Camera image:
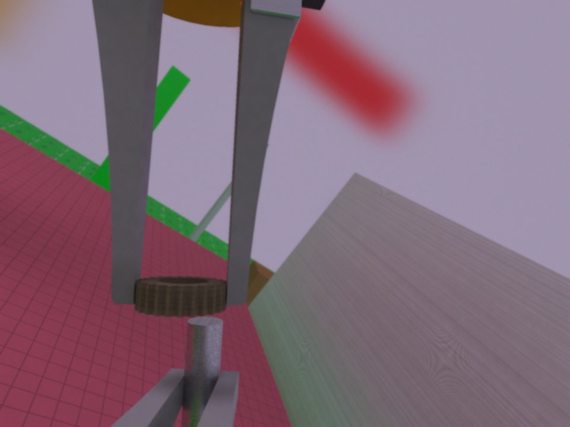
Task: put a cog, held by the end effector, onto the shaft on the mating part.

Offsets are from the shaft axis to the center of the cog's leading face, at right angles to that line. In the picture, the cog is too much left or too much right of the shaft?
Too much left
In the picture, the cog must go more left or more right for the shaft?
More right
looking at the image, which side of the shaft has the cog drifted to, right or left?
left
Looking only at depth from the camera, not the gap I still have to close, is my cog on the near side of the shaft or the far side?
It's on the near side.
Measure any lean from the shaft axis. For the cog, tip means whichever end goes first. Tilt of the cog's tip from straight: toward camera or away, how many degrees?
Toward, 2°
